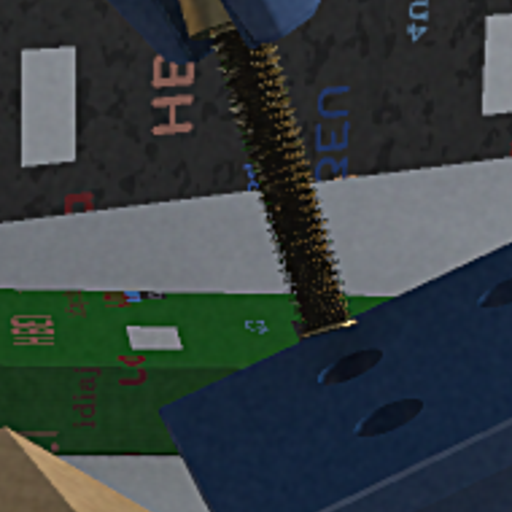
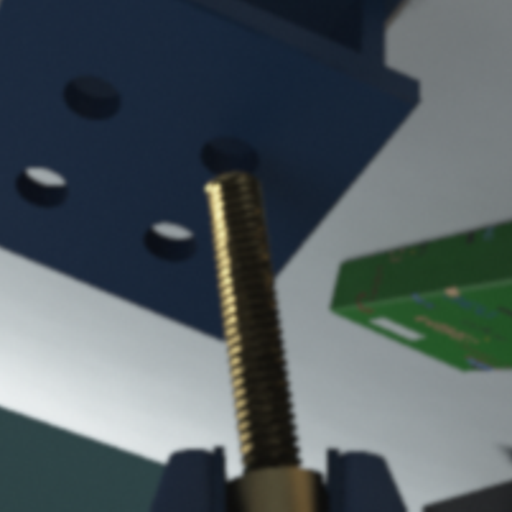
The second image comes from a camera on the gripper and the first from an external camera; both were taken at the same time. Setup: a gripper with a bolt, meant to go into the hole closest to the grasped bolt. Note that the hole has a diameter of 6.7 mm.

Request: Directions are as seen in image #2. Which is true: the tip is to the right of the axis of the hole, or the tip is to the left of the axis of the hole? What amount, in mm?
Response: Right, 1 mm
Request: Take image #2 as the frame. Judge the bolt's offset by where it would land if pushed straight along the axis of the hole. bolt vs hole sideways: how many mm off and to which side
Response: 1 mm, right
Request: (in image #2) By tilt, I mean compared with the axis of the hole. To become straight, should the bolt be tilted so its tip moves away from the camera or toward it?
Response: It should be tilted so its tip moves away from the camera.
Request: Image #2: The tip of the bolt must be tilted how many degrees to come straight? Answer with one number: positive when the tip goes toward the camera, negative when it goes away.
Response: -16°
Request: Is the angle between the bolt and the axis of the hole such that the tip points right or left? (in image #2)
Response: Left
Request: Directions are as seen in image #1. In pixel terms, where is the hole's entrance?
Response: (350, 366)
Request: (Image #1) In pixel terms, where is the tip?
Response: (328, 332)
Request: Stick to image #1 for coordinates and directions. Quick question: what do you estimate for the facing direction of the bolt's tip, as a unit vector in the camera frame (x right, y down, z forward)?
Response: [0.27, 0.96, 0.11]
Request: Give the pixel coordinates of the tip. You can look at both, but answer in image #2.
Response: (233, 183)
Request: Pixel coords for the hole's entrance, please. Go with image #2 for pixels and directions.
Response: (229, 158)
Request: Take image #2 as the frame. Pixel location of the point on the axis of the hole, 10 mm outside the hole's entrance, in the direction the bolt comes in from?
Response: (219, 227)
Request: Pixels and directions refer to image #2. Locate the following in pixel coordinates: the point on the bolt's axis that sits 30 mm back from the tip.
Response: (274, 484)
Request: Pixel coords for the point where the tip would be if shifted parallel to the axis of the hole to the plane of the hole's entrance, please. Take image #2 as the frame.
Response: (236, 158)
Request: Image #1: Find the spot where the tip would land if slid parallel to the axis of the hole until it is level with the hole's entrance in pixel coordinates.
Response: (344, 366)
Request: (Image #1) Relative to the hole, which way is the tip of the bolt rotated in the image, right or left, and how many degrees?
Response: Left, 9 degrees
